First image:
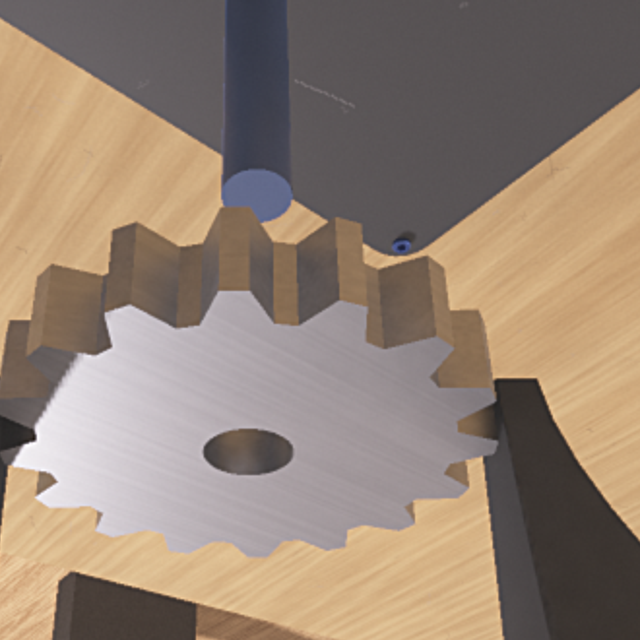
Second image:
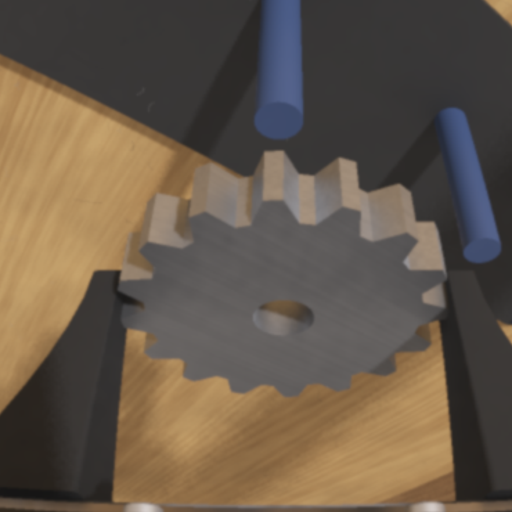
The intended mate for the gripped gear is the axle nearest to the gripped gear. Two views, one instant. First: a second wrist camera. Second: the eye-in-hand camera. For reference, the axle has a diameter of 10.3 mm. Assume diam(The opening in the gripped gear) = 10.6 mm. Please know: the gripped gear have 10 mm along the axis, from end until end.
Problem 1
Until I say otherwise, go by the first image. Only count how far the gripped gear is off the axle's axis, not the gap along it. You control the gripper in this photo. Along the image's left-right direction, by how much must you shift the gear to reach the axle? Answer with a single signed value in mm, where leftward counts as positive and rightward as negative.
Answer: -1.1 mm

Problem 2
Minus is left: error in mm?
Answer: -1.1 mm

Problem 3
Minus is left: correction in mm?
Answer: 1.1 mm

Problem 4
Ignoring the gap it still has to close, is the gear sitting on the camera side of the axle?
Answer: Yes

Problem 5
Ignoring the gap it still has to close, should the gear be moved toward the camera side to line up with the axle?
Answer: No

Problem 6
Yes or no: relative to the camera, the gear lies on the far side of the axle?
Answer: No
